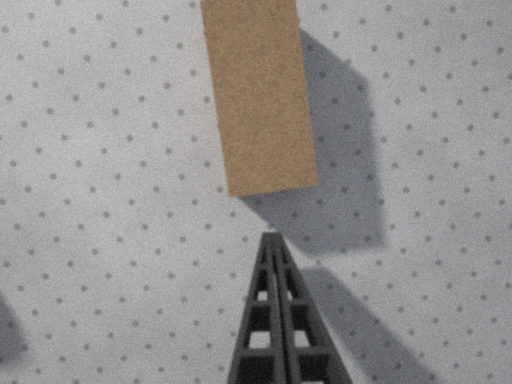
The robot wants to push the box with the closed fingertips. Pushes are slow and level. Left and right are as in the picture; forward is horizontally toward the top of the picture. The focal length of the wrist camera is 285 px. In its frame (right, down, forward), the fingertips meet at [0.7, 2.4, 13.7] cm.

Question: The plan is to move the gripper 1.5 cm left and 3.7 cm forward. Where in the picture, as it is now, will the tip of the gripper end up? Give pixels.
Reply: [239, 163]

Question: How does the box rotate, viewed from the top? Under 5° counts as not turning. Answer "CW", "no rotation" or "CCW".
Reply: CW
